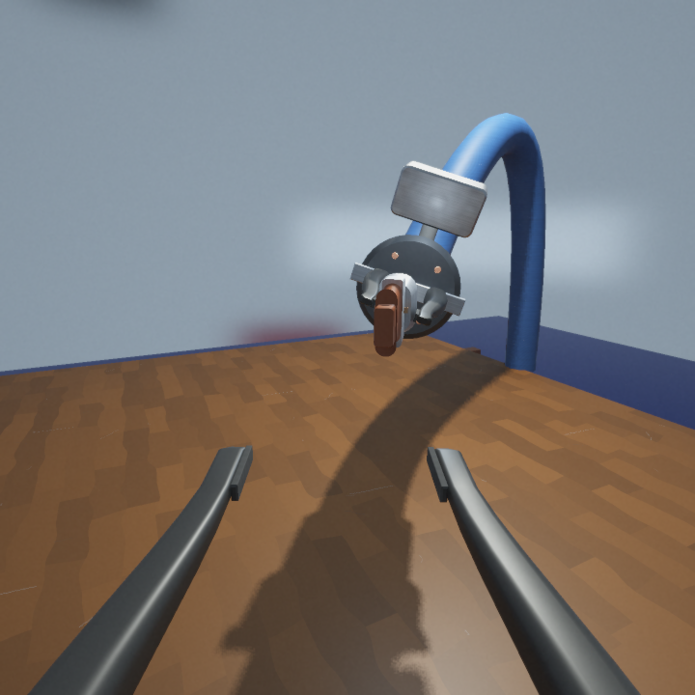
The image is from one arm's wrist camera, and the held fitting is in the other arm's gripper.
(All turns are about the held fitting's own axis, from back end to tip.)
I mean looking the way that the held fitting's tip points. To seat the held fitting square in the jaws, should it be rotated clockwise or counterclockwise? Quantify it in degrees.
counterclockwise, 17°
